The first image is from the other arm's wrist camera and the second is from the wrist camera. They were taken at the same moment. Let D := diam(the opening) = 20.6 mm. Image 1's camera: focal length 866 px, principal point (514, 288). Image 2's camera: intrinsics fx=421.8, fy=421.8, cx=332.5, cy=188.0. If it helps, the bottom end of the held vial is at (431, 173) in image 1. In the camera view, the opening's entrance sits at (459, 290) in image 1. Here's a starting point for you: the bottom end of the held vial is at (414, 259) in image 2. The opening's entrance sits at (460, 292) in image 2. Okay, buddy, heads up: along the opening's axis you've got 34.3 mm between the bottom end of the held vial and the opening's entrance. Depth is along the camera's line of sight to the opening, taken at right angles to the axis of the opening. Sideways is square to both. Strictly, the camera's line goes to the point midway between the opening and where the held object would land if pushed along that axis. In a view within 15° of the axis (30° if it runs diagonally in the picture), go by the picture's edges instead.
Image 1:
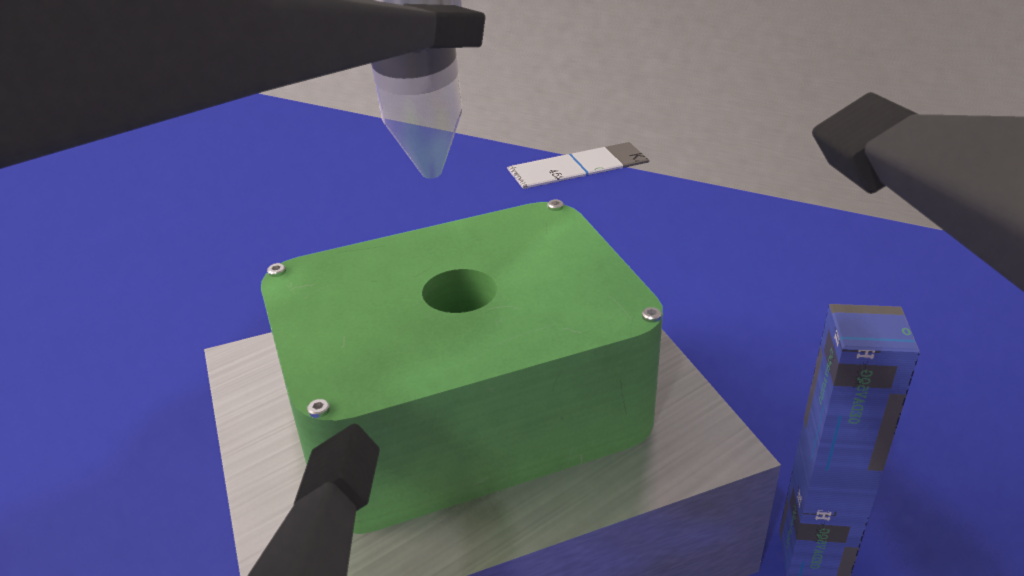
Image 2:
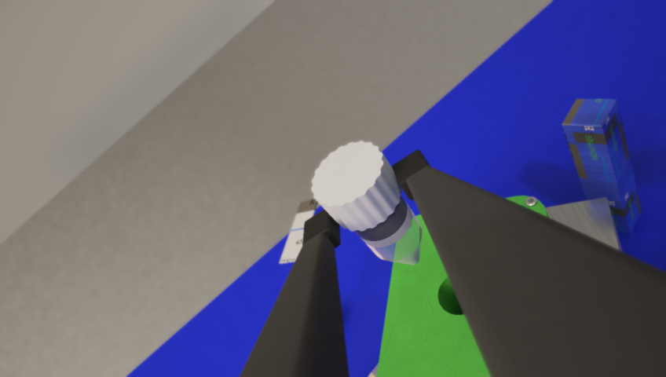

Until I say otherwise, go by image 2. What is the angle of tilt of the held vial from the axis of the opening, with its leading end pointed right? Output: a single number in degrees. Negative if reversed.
-1
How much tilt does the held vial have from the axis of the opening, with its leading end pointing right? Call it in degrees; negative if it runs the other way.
-1
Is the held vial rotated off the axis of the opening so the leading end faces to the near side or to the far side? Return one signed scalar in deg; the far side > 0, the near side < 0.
6
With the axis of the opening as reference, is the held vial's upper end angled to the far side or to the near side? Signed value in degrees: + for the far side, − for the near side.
-6
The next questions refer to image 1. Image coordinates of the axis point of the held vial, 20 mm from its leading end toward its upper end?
(420, 103)
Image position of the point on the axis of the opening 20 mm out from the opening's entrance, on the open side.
(454, 228)
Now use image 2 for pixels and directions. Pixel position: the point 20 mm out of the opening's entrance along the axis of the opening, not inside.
(441, 269)
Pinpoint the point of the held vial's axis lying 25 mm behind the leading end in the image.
(388, 225)
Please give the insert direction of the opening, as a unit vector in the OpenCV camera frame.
[0.55, 0.61, 0.57]
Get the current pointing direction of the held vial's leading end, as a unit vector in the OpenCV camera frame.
[0.49, 0.57, 0.65]
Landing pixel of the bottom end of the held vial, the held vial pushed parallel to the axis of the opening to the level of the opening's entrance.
(448, 299)
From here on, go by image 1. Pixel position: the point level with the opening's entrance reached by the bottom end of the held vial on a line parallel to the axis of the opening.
(443, 282)
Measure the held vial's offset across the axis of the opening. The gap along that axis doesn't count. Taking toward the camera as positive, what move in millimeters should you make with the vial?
4 mm
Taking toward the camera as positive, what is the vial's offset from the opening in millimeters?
-4 mm
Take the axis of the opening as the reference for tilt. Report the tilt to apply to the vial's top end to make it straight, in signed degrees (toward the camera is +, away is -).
-6°
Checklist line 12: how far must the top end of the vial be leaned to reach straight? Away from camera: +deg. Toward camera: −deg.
6°
